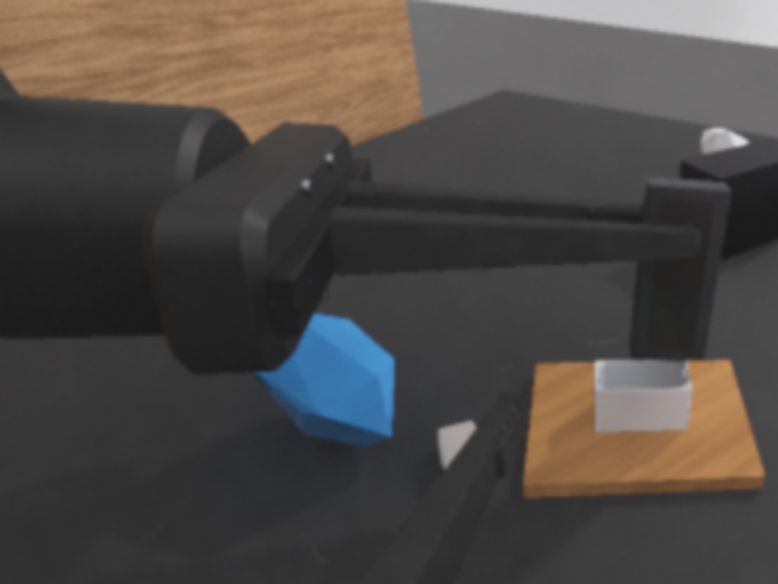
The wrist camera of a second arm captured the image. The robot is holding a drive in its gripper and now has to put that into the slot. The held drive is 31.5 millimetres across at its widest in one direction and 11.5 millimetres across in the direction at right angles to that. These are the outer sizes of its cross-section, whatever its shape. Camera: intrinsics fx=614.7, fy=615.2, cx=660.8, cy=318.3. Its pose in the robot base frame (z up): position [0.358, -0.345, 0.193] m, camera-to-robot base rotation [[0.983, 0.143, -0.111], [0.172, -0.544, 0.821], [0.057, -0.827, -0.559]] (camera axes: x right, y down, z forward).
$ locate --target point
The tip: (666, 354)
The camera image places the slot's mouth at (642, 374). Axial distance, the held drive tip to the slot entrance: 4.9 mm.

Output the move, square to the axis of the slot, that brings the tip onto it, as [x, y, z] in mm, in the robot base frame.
[-8.3, -9.7, 0.0]
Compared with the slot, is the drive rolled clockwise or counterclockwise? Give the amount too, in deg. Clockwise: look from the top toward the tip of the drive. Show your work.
Across its tip, its midline runs from (631, 353) to (700, 355)
Matched to the slot, that would run from (631, 353) to (700, 356)
So it's rolled about 1° counterclockwise
Answer: 1 deg counterclockwise
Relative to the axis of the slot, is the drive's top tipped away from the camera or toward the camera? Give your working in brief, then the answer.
If it were straight, the drive would be seen about 53° from end-on
It's seen about 61° from end-on
Its top leans 61 - 53 = 8° away from the camera, so its tip points toward the camera
Answer: Away
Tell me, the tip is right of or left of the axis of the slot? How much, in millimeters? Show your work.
Tip at (666, 354), slot at (642, 374)
Gap along the axis ≈ 4.9 mm
Pushed straight in, it lands at (665, 363)
Its miss has a component of 22.5 px right
Scale that way ≈ 2.36 px/mm
Offset = 22.5 / 2.36 = 9.5 mm
Answer: 9.5 mm right
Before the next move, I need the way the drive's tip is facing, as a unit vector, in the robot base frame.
[-0.02, -0.14, -0.99]
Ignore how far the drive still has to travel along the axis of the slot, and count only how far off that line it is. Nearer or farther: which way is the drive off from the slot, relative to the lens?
Farther
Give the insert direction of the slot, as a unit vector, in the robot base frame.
[0.00, 0.00, -1.00]
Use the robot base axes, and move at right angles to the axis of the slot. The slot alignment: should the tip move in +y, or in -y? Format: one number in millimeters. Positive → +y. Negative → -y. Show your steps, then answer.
Move right ≈ -9.5 mm, along [0.99, 0.14, 0.00]
Move away from the camera ≈ -8.4 mm, along [-0.14, 0.99, 0.00]
y: -9.5 × 0.14 + -8.4 × 0.99 = -9.6 mm
Answer: -9.6
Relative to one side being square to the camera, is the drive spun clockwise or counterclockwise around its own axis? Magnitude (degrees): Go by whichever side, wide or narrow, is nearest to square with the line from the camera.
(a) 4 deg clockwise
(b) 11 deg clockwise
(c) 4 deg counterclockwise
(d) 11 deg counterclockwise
d
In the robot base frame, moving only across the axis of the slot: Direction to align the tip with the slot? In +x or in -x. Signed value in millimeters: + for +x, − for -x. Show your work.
Move right ≈ -9.5 mm, along [0.99, 0.14, 0.00]
Move away from the camera ≈ -8.4 mm, along [-0.14, 0.99, 0.00]
x: -9.5 × 0.99 + -8.4 × -0.14 = -8.2 mm
Answer: -8.2
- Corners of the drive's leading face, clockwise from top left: (630, 348), (698, 350), (702, 361), (632, 359)
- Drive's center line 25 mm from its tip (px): (672, 301)
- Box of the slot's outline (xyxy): [598, 362, 687, 388]
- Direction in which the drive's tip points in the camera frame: [-0.11, 0.89, 0.44]
